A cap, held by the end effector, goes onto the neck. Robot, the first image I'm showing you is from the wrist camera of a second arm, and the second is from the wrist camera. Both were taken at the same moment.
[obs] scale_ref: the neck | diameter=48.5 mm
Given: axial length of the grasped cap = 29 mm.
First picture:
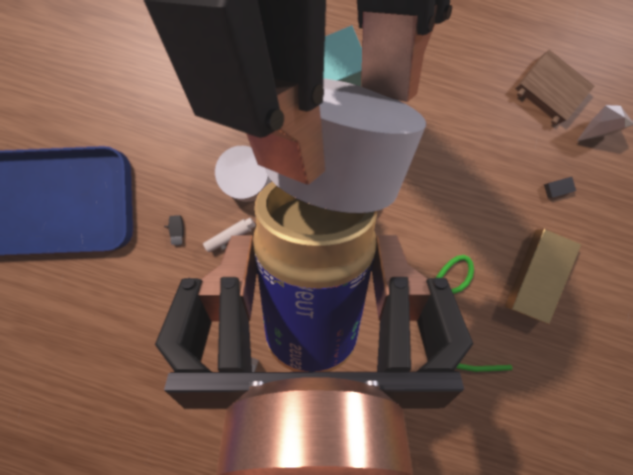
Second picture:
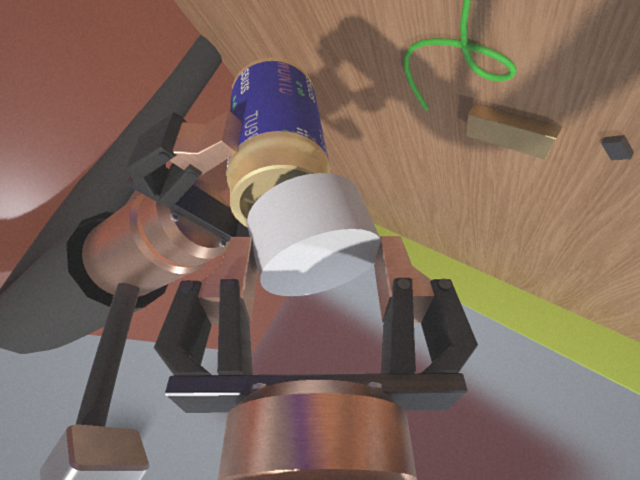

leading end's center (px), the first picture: (331, 174)
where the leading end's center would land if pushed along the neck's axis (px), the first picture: (330, 189)
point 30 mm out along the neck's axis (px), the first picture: (318, 129)
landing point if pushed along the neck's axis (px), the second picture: (303, 202)
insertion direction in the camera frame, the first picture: [-0.03, 0.74, 0.67]
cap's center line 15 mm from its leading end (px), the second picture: (314, 240)
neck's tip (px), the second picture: (281, 205)
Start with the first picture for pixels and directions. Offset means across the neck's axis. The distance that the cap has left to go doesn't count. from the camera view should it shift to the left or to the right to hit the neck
to the left
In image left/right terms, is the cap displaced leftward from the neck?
No
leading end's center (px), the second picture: (305, 214)
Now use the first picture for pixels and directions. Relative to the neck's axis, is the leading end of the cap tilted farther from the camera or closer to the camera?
closer
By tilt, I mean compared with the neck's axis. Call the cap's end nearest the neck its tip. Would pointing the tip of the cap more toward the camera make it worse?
Yes
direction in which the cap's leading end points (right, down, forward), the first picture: [-0.21, 0.78, 0.59]
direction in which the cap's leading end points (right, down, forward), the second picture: [-0.29, -0.82, 0.49]
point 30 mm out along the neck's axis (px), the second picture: (285, 256)
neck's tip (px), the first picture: (316, 201)
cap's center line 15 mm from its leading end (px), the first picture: (341, 138)
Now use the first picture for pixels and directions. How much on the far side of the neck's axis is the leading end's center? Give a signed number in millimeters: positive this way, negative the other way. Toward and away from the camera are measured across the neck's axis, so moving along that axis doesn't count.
9
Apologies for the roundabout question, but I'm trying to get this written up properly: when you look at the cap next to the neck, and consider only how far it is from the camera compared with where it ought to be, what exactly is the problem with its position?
It's too far from the camera
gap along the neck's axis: 7 mm
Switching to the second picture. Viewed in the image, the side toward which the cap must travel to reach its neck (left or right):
Left
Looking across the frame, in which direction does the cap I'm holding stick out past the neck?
To the right.
